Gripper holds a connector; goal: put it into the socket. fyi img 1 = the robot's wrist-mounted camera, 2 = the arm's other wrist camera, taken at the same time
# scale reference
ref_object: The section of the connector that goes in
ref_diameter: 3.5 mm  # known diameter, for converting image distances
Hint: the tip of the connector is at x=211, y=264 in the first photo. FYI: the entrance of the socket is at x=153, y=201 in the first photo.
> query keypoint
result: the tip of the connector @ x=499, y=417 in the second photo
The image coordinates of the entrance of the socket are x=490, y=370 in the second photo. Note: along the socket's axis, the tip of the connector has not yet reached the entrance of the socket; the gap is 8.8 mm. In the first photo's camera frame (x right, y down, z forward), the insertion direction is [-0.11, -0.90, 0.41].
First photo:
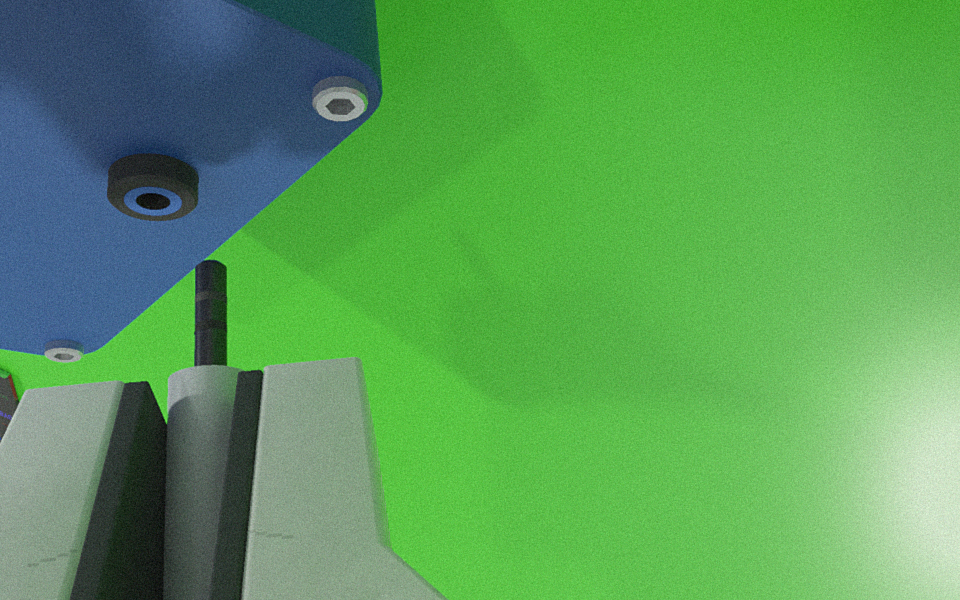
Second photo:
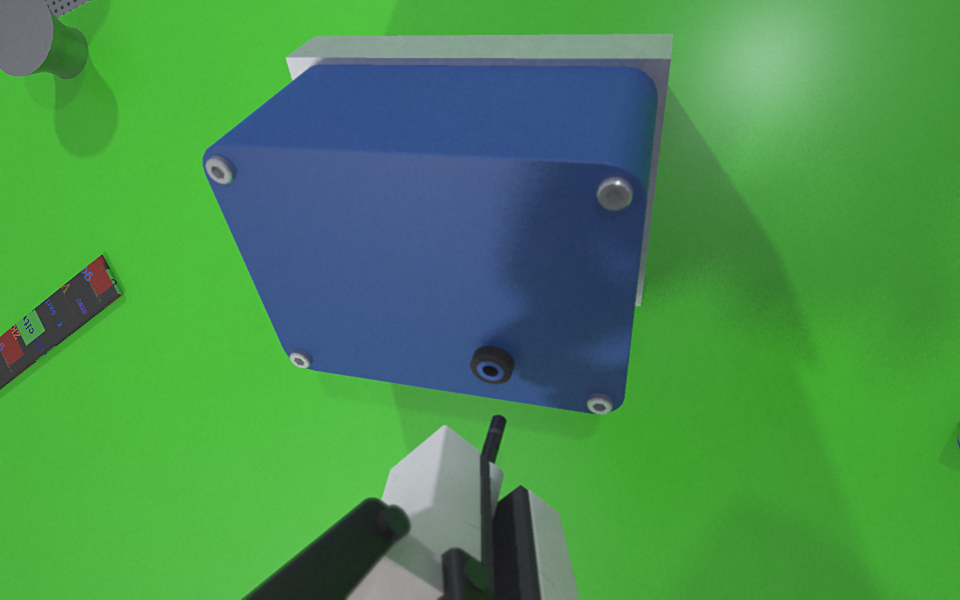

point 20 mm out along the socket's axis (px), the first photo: x=146, y=359
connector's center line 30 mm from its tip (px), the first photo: x=210, y=529
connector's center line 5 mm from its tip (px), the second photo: x=494, y=436
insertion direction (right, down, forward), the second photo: [0.26, -0.65, 0.71]
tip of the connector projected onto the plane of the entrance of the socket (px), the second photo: x=508, y=388
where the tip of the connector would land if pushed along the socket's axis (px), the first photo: x=211, y=198
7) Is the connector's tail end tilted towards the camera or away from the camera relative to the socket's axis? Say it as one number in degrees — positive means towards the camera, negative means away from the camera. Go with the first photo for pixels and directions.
0
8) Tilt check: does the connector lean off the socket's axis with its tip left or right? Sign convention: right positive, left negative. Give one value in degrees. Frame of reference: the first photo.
-1
